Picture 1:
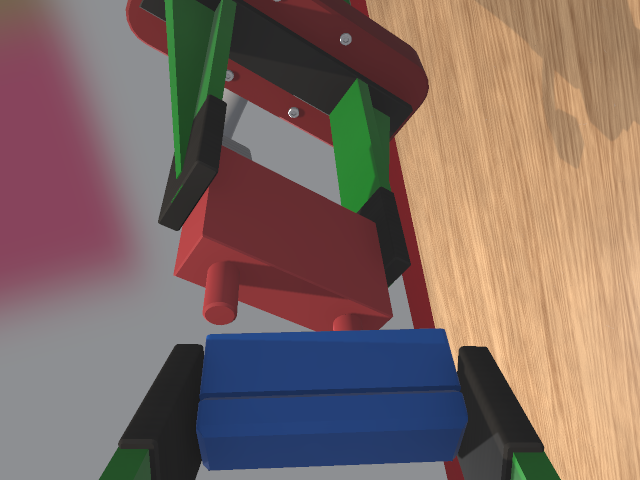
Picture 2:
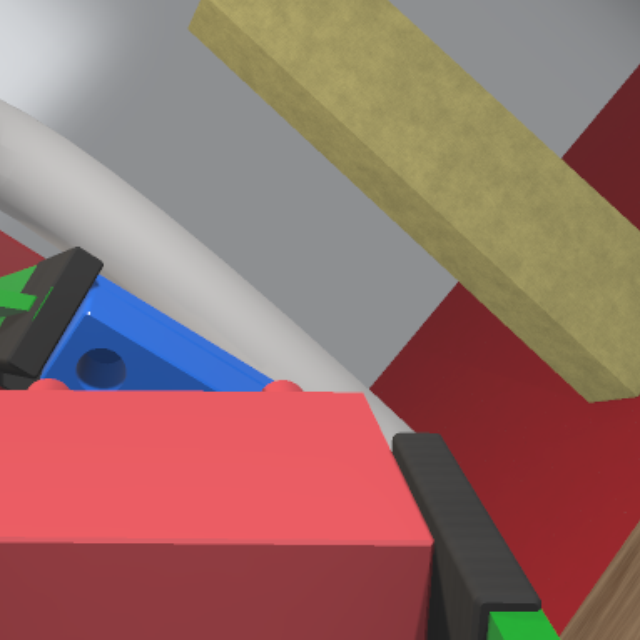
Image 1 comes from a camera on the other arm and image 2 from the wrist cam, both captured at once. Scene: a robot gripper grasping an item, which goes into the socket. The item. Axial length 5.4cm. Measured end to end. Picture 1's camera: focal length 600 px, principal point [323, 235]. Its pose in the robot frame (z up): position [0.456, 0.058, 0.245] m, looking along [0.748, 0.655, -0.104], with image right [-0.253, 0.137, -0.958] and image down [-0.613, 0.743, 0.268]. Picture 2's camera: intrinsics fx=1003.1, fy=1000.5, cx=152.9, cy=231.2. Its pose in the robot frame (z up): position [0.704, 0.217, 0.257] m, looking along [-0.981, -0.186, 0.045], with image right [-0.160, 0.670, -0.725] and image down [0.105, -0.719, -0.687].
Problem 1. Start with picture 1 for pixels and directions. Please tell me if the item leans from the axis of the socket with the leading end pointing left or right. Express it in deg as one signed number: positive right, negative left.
0
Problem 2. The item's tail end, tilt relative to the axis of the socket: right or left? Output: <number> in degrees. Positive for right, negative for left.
0
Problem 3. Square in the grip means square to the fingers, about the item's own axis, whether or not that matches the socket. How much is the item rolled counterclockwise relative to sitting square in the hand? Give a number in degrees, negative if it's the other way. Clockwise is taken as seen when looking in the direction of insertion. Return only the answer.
0
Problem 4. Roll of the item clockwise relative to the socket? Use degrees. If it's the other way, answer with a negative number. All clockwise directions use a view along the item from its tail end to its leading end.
-32
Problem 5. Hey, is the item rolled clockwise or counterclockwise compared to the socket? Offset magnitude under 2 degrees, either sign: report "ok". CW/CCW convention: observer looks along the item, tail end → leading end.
Counterclockwise
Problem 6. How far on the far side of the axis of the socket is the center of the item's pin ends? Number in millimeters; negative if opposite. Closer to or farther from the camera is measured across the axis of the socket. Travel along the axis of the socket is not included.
3.4
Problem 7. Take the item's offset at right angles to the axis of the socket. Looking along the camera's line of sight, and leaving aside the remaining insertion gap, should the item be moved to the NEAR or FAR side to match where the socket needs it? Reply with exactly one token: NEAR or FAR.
NEAR
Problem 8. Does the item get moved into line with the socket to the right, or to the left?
right
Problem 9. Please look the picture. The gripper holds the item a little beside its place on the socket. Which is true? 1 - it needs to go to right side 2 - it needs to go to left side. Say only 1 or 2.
1
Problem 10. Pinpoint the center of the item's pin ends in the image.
[289, 341]
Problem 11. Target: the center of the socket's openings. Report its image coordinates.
[326, 352]
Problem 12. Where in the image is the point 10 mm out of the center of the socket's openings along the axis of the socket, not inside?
[323, 318]
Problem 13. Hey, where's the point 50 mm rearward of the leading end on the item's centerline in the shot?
[286, 210]
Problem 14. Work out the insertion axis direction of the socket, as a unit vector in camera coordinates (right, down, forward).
[0.06, 0.65, -0.75]
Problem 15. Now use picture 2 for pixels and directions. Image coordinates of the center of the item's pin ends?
[165, 400]
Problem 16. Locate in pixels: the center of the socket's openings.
[195, 427]
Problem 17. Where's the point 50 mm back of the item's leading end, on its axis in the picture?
[164, 581]
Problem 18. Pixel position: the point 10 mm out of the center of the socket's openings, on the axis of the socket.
[196, 454]
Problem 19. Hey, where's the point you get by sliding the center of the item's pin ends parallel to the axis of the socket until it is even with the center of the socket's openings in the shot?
[165, 385]
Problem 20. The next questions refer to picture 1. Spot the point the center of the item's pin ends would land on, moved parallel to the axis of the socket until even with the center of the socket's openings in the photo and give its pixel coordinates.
[289, 363]
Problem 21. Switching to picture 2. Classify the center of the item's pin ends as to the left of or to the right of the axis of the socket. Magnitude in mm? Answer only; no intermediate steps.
Left, 4.7 mm
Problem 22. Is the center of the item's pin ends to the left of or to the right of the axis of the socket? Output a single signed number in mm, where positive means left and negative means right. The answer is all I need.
4.7
